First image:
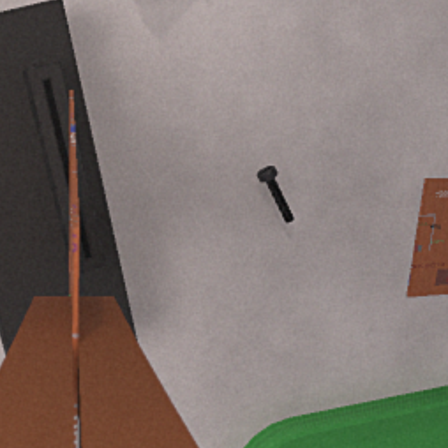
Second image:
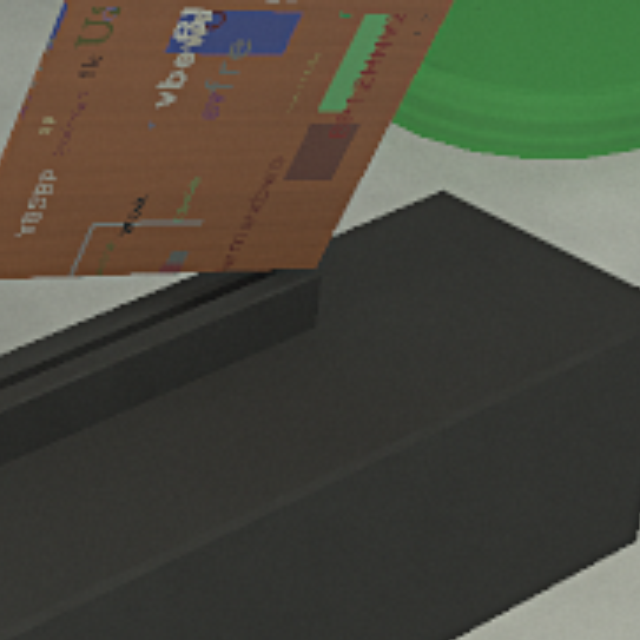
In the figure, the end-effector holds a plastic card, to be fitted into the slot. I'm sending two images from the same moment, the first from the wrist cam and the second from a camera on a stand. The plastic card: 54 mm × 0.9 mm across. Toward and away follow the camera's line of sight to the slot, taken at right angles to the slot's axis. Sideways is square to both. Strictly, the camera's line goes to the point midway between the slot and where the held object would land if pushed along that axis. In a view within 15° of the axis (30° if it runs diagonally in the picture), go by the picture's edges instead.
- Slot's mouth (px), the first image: [69, 173]
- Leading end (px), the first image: [71, 184]
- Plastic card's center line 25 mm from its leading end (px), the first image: [71, 221]
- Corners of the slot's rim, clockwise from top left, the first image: [44, 82], [50, 80], [91, 256], [85, 258]
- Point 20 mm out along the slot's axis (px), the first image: [87, 183]
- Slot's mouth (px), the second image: [115, 332]
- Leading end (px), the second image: [140, 273]
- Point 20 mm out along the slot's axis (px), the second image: [125, 183]
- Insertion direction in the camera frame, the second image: [-0.03, 0.77, 0.64]
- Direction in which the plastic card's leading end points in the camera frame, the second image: [-0.33, 0.65, 0.69]
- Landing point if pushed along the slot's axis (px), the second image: [136, 334]
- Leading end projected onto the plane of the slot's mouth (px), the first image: [63, 180]
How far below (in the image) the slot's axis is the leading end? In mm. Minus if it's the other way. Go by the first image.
2.6
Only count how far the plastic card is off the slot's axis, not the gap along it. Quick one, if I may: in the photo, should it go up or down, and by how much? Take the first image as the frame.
Up, 2.6 mm
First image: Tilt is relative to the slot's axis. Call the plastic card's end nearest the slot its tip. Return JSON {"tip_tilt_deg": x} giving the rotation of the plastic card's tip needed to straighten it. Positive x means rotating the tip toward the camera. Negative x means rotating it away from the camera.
{"tip_tilt_deg": 5}
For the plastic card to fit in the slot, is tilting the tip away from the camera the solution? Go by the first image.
No
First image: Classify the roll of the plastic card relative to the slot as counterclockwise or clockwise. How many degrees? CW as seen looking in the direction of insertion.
Clockwise, 12°
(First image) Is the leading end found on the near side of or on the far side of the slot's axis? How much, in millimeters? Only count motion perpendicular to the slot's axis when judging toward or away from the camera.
Near side, 0.3 mm
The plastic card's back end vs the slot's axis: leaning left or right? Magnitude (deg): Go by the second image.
Right, 18°
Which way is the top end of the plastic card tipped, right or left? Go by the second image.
It's tipped right.
